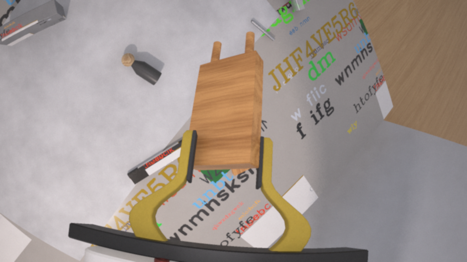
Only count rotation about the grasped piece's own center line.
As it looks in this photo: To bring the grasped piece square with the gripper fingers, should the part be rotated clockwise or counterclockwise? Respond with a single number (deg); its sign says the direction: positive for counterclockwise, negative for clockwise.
-31.0

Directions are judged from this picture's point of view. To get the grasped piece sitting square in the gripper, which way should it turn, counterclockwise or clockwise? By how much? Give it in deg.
clockwise, 31.0°
